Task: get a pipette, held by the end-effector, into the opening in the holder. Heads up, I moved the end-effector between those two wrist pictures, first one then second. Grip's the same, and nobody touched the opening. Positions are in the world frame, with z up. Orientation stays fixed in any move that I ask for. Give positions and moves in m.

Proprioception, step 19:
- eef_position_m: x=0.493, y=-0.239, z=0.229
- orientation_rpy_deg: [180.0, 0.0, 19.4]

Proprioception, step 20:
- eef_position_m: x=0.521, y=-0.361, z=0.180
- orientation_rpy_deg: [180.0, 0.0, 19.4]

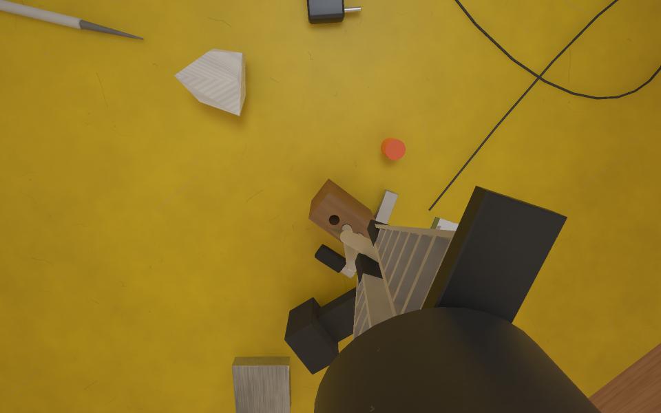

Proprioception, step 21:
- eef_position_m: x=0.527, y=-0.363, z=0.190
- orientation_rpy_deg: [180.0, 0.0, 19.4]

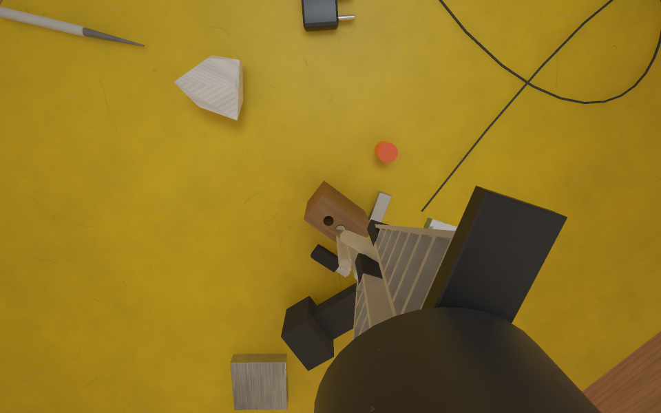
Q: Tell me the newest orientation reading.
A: [180.0, 0.0, 19.4]
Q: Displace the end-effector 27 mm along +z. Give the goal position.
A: x=0.527, y=-0.363, z=0.217
